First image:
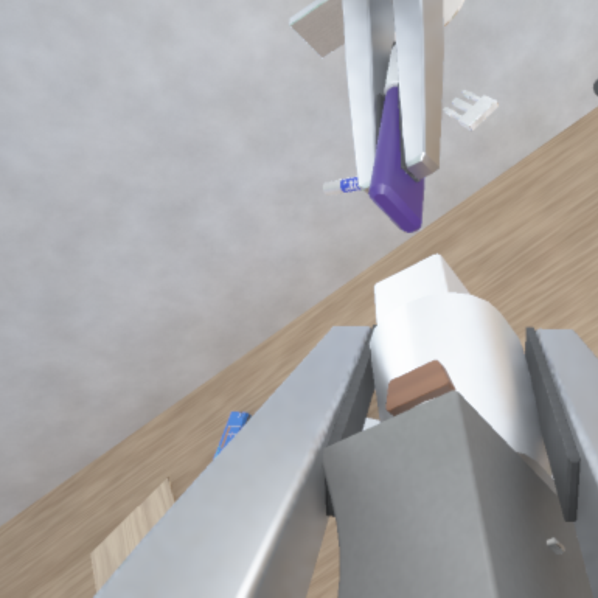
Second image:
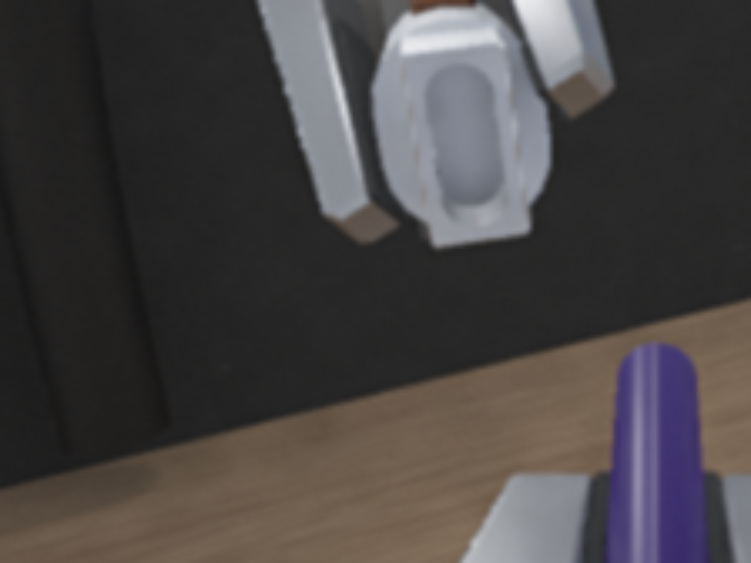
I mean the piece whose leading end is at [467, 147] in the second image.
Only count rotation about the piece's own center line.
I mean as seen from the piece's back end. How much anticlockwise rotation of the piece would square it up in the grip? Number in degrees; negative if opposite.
-27.7
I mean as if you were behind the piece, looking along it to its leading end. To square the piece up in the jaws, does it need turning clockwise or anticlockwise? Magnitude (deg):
Clockwise, 27.7°
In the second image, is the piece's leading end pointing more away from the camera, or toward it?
Toward
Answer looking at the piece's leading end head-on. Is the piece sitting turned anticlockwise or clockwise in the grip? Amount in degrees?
Clockwise, 27.7°
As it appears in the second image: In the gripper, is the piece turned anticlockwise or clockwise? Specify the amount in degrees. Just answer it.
Clockwise, 27.7°
